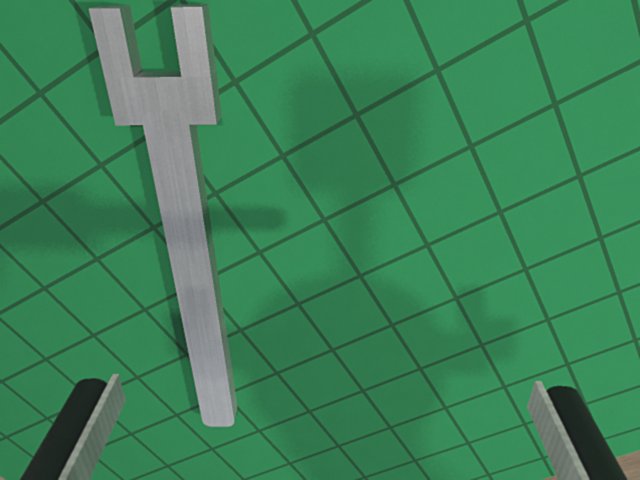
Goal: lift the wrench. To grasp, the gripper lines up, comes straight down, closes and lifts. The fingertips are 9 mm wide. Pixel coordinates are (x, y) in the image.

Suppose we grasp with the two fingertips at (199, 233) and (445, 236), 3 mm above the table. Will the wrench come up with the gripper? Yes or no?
No
